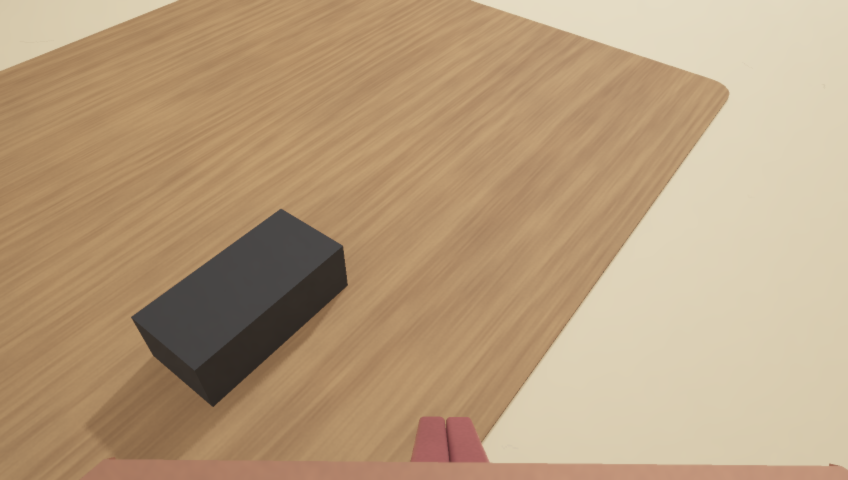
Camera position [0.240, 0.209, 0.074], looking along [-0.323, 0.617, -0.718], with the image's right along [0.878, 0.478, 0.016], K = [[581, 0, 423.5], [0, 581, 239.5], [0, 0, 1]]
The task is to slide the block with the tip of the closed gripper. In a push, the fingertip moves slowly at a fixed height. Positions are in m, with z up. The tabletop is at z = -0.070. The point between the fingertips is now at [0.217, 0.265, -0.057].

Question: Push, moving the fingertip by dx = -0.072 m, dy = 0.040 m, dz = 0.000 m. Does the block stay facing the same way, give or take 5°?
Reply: No.

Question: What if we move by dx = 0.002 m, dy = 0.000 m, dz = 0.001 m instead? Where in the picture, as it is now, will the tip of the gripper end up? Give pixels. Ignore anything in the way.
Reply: [452, 445]

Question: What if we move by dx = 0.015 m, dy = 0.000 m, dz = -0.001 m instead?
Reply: [502, 475]

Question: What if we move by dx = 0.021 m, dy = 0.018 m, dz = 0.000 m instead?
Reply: [556, 421]

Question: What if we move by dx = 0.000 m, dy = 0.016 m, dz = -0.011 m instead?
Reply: [470, 411]

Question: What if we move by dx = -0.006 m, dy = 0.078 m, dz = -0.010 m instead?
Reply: [535, 250]
